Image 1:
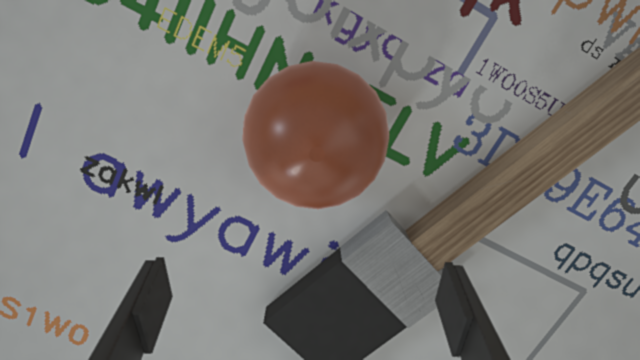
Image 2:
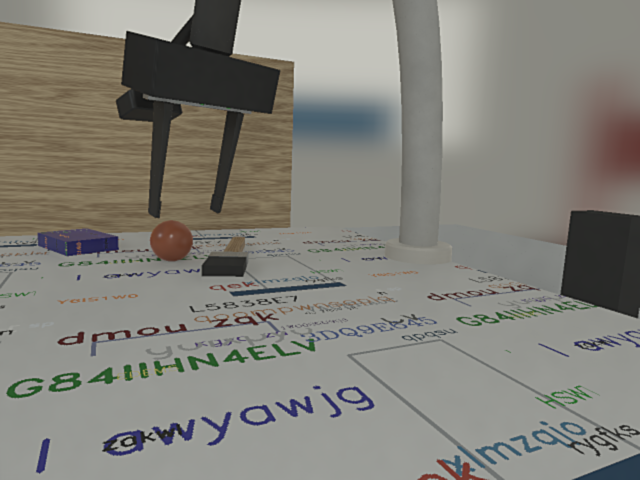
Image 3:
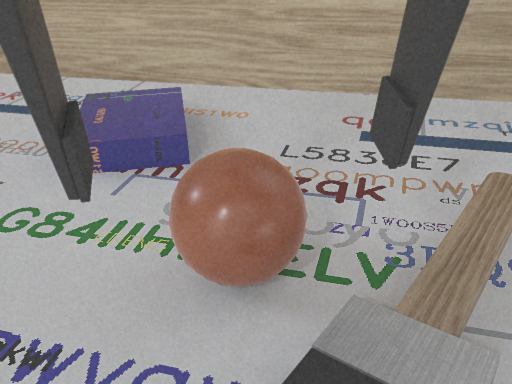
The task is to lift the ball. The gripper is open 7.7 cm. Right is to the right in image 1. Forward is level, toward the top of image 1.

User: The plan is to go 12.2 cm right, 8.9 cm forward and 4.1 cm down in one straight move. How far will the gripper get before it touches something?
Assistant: About 4.8 cm
